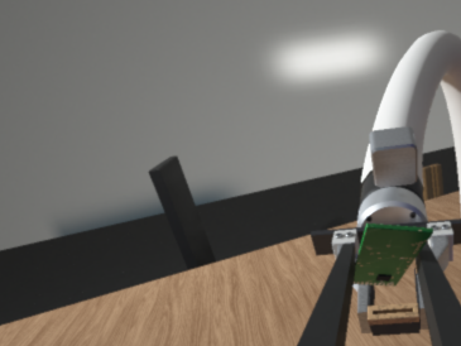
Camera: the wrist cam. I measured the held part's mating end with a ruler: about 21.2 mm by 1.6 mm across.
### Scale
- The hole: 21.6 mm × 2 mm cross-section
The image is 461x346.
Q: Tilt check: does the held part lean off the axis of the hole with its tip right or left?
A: Left
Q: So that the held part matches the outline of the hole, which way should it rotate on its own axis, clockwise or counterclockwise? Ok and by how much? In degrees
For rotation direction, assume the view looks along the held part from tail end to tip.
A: Counterclockwise, 1°
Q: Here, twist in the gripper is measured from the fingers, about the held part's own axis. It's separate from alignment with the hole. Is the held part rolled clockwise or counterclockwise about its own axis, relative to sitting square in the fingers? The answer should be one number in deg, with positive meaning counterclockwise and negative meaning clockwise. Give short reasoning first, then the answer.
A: Across its tip, its midline runs from [350, 282] to [395, 284]
Square in the fingers, that would run from [350, 283] to [395, 284]
So it's rolled about 1° clockwise
Answer: -1
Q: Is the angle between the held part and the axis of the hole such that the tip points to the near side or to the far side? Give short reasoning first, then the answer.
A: Tip at [373, 283]
50 mm back along its center line: [395, 239]
If it were straight, that would be at [355, 214]
The difference has a component of 27.6 px to the near side
At about 2.28 px/mm, that's 27.6 / 2.28 = 12.1 mm
Its tail end leans asin(12.1 / 50) = 14° that way, so its tip points to the far side
Answer: Far side
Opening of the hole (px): [392, 311]
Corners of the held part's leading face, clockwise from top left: [350, 280], [395, 283], [395, 286], [350, 284]
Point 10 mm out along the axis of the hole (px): [391, 303]
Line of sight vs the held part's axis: 19°
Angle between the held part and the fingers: 50°
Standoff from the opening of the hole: 30.1 mm
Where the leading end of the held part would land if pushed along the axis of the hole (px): [380, 310]
